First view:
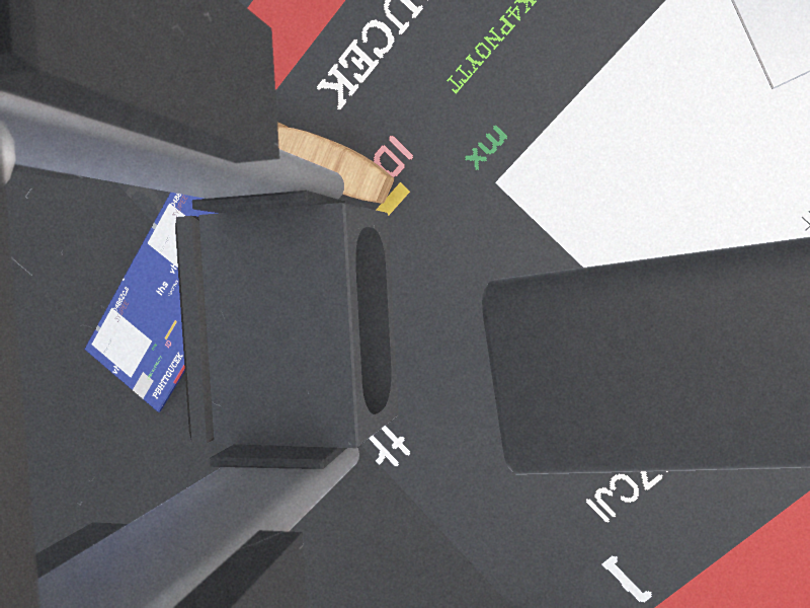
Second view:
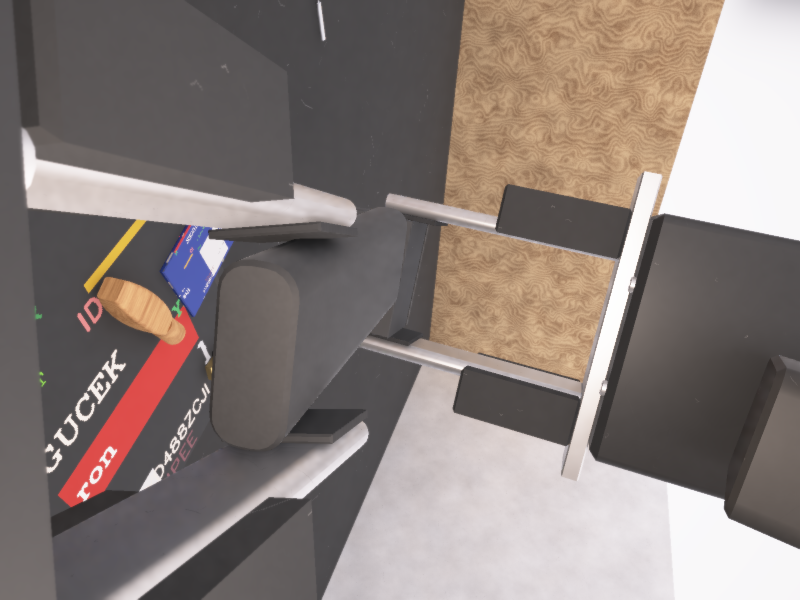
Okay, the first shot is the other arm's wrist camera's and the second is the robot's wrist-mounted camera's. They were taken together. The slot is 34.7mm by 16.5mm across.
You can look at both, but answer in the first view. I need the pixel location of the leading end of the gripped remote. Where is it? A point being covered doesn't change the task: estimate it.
(500, 376)

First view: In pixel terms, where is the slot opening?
(374, 320)

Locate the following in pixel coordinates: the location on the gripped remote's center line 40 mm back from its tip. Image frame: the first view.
(781, 353)

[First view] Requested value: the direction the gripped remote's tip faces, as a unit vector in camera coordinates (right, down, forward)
[-0.93, 0.12, 0.36]

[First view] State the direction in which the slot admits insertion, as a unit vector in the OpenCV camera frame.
[-0.96, 0.03, 0.29]

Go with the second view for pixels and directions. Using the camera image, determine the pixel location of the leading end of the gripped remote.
(381, 258)

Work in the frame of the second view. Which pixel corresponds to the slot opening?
(367, 272)

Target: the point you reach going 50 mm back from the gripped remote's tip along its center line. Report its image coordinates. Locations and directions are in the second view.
(338, 291)

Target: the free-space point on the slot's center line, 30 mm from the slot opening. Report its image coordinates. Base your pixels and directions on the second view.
(341, 280)

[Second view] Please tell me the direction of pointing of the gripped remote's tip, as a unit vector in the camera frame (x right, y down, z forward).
[0.17, -0.22, 0.96]

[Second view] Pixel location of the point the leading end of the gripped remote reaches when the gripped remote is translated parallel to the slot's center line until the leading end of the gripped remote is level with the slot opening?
(399, 254)

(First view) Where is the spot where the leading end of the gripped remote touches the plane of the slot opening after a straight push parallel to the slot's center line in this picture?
(358, 376)

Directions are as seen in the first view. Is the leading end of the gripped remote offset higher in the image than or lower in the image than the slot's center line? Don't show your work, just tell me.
lower

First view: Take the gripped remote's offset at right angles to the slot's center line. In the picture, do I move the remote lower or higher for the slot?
Move it higher in the picture.

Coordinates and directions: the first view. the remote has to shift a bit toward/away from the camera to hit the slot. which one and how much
away, 9 mm

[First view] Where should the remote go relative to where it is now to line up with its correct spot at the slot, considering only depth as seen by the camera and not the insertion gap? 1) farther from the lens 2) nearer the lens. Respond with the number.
1

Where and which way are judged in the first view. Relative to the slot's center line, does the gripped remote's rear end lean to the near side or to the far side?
near side

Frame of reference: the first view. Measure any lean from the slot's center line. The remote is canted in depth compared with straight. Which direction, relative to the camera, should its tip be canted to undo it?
Toward the camera

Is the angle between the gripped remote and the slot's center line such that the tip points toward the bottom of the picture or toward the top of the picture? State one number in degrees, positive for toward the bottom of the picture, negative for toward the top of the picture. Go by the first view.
+5

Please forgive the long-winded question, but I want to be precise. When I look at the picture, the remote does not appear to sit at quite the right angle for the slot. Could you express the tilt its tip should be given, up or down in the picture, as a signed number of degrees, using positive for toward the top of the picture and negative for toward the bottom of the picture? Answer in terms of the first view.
+5°

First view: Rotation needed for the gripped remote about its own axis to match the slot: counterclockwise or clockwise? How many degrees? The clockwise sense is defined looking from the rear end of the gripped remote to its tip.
clockwise, 3°

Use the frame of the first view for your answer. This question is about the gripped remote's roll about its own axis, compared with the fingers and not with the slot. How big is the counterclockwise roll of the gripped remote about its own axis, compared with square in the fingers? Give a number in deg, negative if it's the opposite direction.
-13

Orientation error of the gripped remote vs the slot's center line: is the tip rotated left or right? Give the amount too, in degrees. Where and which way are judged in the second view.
left, 3°

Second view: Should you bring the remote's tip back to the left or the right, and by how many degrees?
The right, 3°
